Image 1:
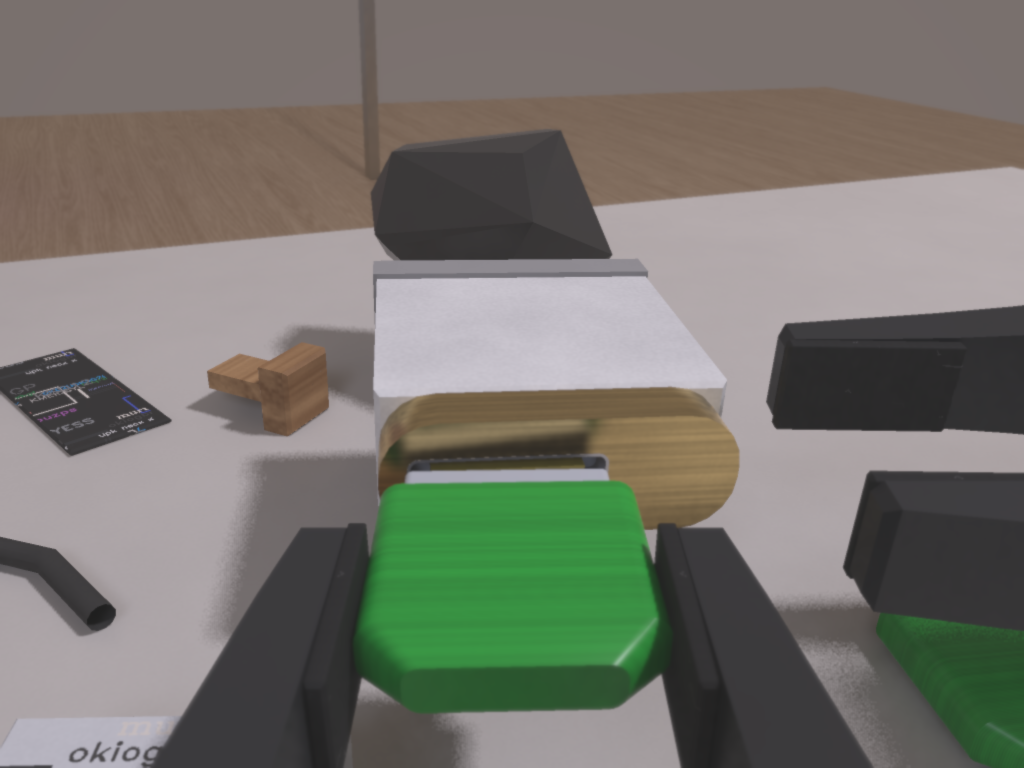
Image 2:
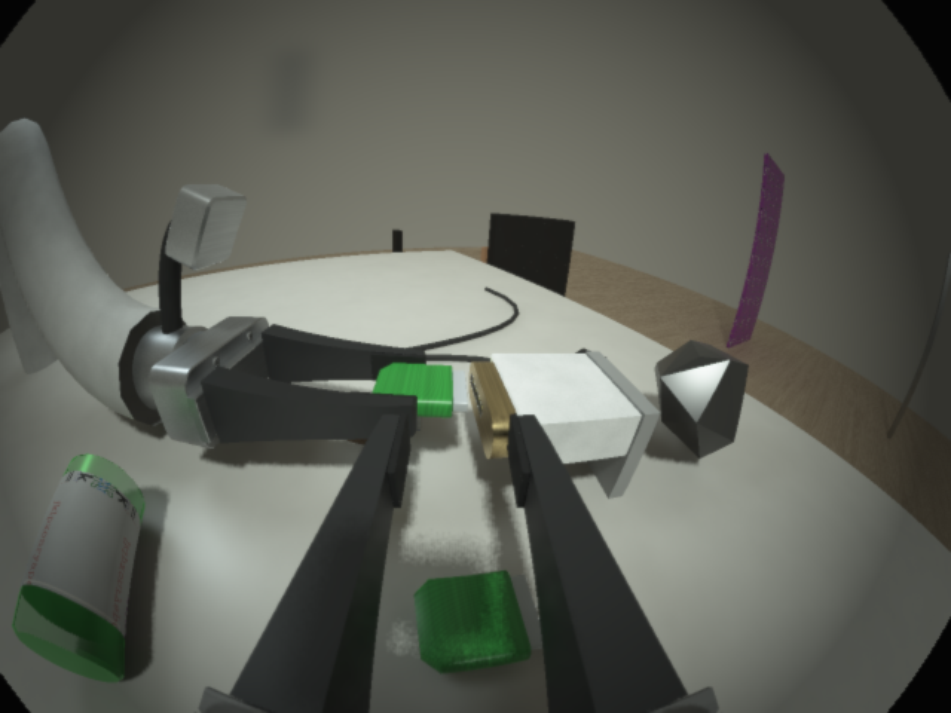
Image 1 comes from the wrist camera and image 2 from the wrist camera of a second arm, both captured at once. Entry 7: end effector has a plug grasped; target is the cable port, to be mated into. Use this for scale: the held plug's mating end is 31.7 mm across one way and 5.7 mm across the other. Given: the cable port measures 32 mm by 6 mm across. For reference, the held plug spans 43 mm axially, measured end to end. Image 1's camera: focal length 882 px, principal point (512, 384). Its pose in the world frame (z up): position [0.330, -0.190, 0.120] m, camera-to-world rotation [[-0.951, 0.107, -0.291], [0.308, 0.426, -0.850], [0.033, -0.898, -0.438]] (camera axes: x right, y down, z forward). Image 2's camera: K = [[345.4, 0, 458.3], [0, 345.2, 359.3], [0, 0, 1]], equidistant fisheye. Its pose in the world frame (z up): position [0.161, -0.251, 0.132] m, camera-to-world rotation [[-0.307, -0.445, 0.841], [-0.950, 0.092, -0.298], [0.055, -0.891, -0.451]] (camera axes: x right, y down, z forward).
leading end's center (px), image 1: (507, 484)
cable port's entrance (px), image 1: (509, 475)
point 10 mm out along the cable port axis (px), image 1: (517, 510)
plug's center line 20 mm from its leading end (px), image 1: (510, 563)
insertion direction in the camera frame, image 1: [-0.13, -0.44, 0.89]
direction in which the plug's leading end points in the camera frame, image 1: [-0.03, -0.44, 0.90]
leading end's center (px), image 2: (465, 390)
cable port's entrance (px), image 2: (475, 393)
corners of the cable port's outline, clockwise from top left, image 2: (471, 371), (482, 407), (481, 418), (470, 381)
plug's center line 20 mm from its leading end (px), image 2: (424, 388)
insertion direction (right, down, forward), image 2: [0.99, -0.01, 0.14]
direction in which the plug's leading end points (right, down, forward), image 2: [1.00, 0.04, 0.05]
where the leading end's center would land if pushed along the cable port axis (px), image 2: (475, 389)
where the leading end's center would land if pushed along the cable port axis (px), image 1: (503, 468)
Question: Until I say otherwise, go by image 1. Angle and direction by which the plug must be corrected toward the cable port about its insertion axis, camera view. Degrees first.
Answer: 1.9° clockwise
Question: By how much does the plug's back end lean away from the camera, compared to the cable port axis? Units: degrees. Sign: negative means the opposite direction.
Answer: -1.4
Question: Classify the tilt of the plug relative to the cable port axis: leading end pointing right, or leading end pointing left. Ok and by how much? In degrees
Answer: 5.5° right
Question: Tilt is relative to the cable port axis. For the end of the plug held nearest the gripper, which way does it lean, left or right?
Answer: left
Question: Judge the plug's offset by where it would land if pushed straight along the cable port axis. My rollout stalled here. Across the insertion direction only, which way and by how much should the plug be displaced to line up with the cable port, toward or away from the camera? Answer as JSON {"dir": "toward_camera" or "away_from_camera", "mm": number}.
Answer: {"dir": "away_from_camera", "mm": 1.4}
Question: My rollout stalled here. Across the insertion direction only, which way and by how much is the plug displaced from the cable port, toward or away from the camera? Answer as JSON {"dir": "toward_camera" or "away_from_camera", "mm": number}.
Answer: {"dir": "toward_camera", "mm": 1.4}
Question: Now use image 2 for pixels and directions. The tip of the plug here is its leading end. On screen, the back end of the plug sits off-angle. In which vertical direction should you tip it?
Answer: Down
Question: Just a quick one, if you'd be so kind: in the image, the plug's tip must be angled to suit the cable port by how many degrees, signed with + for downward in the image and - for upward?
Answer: -3.1°
